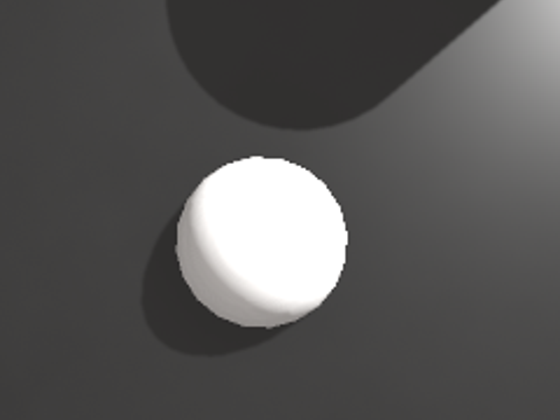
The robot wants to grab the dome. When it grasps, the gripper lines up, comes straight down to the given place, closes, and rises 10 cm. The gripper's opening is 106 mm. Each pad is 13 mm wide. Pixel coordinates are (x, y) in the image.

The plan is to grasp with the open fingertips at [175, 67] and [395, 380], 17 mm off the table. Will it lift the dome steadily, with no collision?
No.
